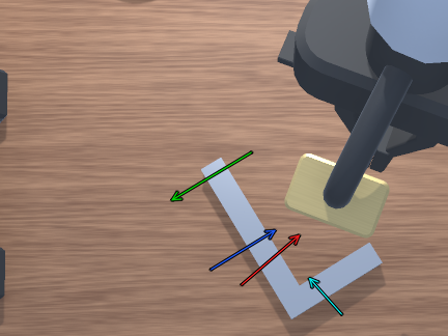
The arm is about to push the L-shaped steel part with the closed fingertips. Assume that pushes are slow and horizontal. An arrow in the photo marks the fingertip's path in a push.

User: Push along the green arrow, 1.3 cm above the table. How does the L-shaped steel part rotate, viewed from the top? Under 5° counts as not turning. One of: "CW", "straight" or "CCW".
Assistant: CCW
